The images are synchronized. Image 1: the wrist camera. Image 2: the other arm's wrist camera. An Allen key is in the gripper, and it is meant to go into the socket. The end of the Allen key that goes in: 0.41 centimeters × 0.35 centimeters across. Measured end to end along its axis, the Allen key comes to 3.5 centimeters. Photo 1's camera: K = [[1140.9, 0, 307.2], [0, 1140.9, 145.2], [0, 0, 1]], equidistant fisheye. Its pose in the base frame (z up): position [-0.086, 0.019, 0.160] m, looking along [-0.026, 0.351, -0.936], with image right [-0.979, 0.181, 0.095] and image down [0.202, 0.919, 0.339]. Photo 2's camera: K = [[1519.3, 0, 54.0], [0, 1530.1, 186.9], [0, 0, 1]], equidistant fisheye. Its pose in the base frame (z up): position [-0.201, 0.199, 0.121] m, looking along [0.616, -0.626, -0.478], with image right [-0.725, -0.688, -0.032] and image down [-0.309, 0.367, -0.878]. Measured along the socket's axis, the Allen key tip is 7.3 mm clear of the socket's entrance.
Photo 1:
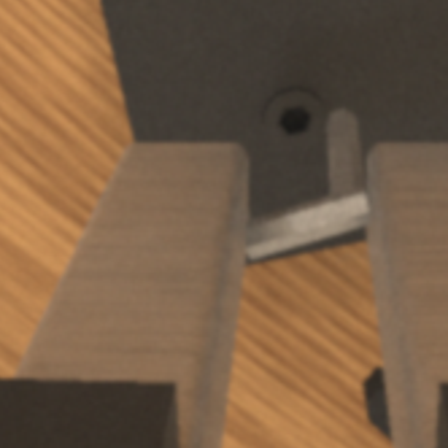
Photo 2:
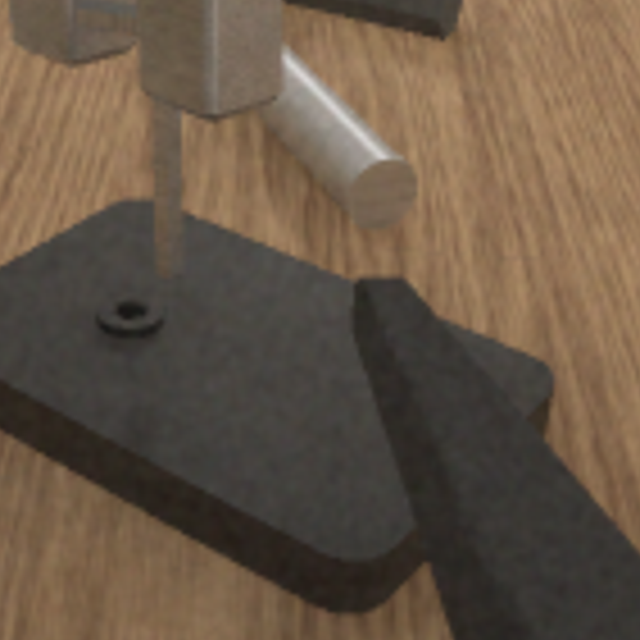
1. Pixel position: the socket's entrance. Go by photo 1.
(295, 122)
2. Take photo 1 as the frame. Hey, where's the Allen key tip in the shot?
(341, 121)
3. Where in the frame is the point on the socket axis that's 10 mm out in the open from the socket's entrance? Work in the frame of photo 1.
(302, 146)
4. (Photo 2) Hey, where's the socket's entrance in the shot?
(130, 309)
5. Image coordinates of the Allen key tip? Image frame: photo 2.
(170, 273)
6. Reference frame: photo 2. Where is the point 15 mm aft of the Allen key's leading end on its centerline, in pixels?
(167, 165)
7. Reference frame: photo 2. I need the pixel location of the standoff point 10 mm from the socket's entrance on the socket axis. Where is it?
(129, 244)
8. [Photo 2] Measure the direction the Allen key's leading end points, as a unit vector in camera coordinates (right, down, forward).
[0.05, 0.92, 0.39]
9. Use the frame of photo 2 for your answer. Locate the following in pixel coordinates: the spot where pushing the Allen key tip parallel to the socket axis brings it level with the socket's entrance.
(170, 321)
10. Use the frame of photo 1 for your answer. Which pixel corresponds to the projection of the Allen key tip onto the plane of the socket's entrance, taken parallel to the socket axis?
(335, 105)
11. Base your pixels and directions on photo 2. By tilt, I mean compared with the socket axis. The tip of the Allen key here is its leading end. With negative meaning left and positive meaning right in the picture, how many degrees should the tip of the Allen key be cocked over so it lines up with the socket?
-2°
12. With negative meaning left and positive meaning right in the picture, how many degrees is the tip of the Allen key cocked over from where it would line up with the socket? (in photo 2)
2°
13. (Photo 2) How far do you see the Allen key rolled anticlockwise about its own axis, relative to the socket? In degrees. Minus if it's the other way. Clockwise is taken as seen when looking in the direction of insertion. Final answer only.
7
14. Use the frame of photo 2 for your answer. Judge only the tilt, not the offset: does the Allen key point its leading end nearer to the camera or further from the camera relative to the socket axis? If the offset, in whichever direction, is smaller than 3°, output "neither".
nearer
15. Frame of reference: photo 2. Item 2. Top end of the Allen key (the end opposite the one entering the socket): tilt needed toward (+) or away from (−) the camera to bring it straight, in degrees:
6°
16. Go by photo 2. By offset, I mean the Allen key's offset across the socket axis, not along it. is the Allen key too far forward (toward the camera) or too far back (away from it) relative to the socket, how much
too far forward, 2.8 mm
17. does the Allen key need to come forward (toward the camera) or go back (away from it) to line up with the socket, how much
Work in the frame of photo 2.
back, 2.8 mm
